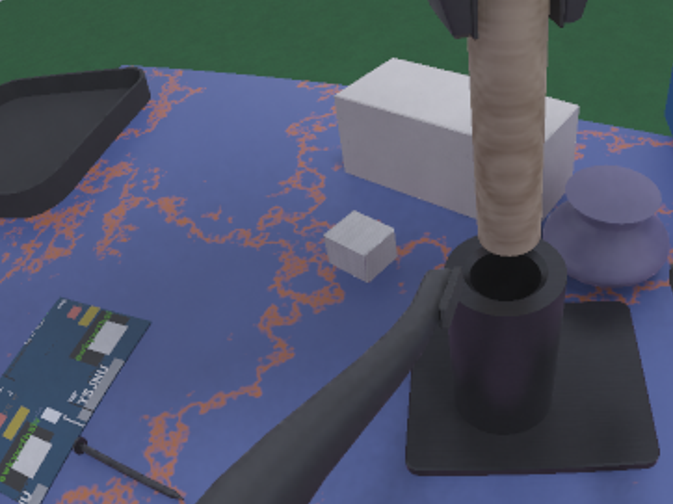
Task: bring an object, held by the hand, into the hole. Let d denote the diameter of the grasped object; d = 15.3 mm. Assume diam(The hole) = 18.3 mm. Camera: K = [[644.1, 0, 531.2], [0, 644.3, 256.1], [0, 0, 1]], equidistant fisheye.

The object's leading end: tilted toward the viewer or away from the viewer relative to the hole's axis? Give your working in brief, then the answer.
If it were straight, the object would be seen about 50° from end-on
It's seen about 45° from end-on
Its upper end leans 50 - 45 = 5° toward the viewer, so its leading end points away from the viewer
Final answer: Away
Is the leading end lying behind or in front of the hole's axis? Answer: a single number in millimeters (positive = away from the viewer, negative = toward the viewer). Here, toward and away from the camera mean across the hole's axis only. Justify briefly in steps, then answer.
Leading end at (509, 233), hole at (505, 270)
Gap along the axis ≈ 10.7 mm
Pushed straight in, it lands at (508, 265)
Its miss has a component of 5.6 px away from the viewer
Scale that way ≈ 2.72 px/mm
Offset = 5.6 / 2.72 = 2.1 mm
Final answer: 2.1
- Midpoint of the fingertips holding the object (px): (504, 17)
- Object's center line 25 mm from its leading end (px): (508, 151)
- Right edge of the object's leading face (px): (540, 233)
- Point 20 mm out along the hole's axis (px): (507, 207)
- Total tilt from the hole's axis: 5°
